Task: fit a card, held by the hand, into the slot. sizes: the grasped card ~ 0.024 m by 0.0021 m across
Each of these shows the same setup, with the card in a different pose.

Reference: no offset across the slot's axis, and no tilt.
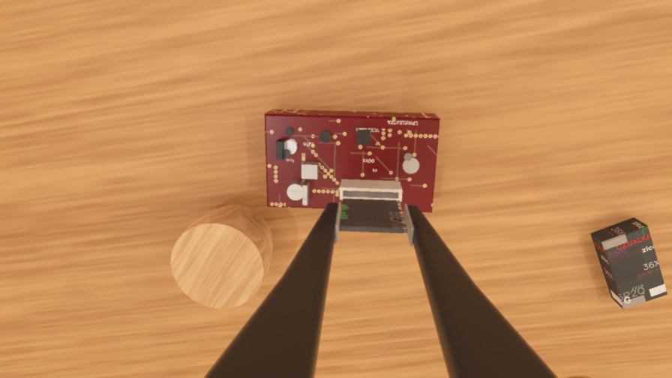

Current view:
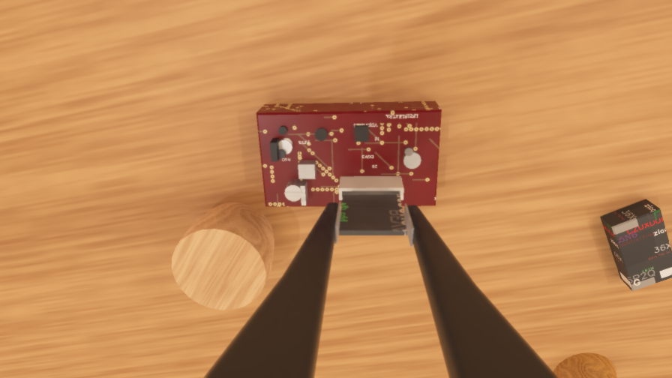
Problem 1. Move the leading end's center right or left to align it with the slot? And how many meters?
0.0000 m
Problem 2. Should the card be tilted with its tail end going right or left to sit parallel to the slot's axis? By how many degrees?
0°
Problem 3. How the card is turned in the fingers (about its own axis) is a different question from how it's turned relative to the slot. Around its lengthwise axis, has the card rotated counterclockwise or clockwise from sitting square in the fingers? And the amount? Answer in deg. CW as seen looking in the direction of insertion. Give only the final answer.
Counterclockwise, 2°
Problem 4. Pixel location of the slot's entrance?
[371, 194]
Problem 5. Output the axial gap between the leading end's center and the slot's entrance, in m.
0.0026 m

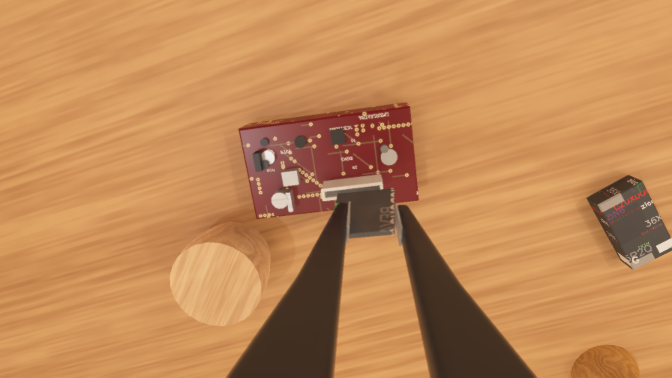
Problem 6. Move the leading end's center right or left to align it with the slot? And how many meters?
Left, 0.0060 m
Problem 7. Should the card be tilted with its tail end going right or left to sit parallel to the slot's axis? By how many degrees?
Right, 3°
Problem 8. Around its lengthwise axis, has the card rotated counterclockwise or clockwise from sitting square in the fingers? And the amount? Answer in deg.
Counterclockwise, 11°
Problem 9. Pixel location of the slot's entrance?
[352, 191]
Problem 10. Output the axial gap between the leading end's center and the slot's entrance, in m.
0.0099 m

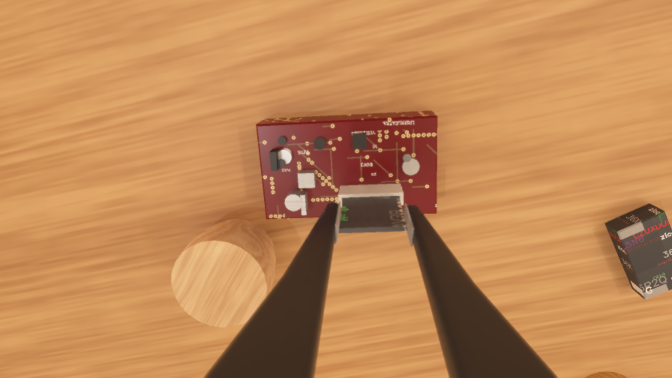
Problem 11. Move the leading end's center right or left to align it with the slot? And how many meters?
0.0000 m
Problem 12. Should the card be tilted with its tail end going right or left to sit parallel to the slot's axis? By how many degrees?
0°
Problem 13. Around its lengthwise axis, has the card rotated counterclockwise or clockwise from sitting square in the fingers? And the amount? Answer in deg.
Counterclockwise, 4°
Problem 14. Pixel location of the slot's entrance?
[370, 199]
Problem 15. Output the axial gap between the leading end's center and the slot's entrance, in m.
0.0019 m

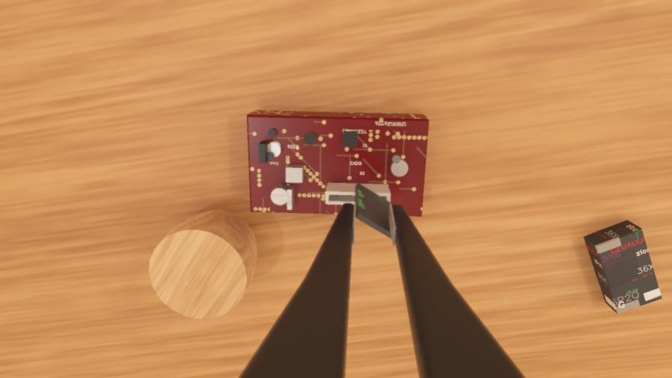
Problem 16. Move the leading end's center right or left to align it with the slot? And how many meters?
Left, 0.0095 m
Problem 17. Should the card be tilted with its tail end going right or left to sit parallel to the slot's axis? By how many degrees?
Right, 1°
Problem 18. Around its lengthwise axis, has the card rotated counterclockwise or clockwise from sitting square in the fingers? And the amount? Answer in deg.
Clockwise, 31°
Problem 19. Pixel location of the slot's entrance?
[357, 198]
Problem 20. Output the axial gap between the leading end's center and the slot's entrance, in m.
0.0014 m

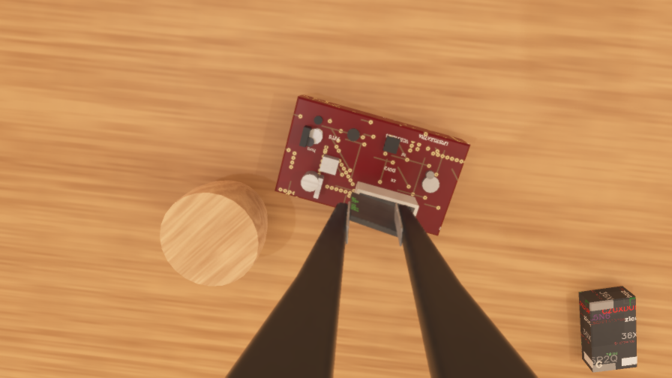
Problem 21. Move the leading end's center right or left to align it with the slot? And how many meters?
Right, 0.0035 m
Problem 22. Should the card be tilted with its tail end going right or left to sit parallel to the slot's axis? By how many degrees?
0°
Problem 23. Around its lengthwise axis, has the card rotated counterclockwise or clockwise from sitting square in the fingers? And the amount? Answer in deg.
Clockwise, 18°
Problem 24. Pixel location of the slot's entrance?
[386, 203]
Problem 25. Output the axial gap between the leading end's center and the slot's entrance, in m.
0.0040 m

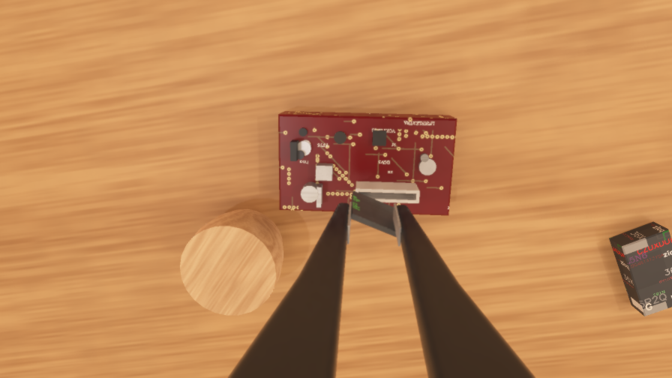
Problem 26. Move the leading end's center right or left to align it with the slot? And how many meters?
Right, 0.0041 m
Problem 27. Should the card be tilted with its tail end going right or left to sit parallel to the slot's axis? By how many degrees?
0°
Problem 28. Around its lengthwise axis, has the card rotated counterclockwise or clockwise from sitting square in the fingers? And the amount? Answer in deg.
Clockwise, 21°
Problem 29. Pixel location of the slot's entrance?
[387, 196]
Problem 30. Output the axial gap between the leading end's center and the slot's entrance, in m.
0.0053 m

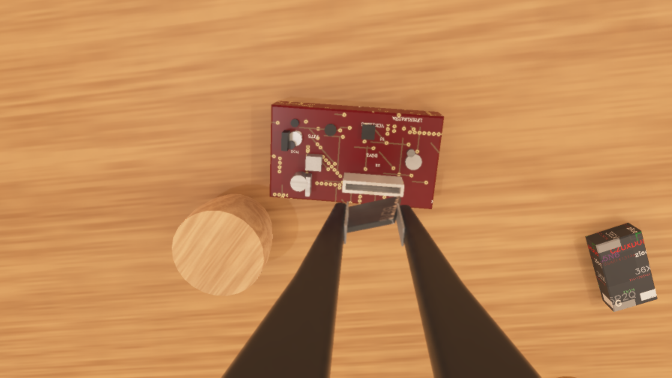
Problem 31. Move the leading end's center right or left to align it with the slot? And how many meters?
Right, 0.0006 m
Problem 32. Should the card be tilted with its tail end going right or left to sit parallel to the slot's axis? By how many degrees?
Right, 9°
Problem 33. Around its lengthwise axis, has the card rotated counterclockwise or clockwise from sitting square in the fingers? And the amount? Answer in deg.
Counterclockwise, 17°
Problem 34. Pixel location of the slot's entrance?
[373, 188]
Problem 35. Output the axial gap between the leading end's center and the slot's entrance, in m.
0.0136 m
